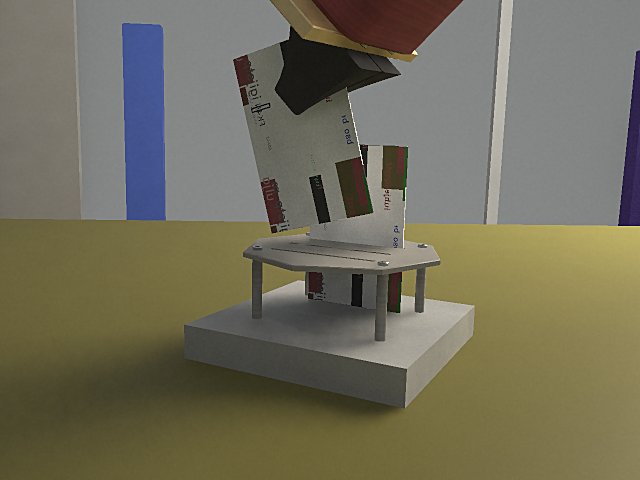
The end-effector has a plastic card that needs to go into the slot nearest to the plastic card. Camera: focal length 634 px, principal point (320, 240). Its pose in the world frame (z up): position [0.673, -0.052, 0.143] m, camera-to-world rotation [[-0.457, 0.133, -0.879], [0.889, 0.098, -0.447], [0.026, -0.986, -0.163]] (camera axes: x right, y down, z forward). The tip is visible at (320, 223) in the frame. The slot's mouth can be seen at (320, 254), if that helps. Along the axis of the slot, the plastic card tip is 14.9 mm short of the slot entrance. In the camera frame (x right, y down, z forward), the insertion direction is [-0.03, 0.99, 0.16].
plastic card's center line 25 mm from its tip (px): (309, 171)
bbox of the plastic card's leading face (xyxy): [274, 213, 370, 233]
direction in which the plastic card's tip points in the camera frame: [0.21, 0.98, 0.06]
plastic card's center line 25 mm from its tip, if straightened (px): (322, 170)
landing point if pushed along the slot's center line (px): (319, 254)
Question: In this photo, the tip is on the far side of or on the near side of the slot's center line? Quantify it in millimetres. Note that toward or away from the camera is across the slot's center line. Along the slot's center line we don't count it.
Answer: Unclear from this view: probably between 7 mm to the near side and 4 mm to the far side. I'd look again from closer, or from another side.
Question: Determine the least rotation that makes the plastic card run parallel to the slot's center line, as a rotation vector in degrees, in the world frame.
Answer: [-15, -1, 0]
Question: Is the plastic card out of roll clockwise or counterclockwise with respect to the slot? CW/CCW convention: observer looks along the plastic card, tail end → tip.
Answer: counterclockwise
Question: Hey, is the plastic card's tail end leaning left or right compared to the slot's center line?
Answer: left
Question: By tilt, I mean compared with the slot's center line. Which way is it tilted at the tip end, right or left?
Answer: right
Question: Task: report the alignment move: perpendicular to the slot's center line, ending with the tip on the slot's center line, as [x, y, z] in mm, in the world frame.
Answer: [-0.3, 0.0, 0.0]
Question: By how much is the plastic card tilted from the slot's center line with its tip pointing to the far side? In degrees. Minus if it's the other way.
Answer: -6
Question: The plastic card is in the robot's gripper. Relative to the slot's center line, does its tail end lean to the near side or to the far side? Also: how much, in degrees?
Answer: 6° to the far side
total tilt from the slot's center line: 15°
